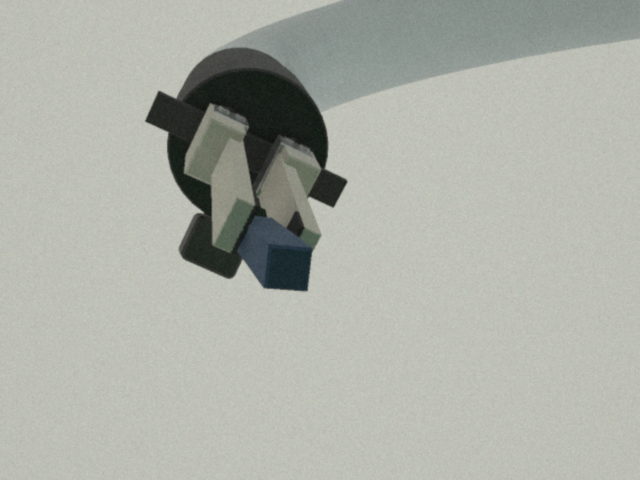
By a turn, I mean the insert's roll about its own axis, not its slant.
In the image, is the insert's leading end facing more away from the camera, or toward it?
Toward

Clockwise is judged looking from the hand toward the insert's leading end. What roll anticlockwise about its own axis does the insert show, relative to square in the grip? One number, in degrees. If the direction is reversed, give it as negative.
-18

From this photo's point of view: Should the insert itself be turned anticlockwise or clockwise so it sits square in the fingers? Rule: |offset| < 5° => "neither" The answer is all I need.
Clockwise
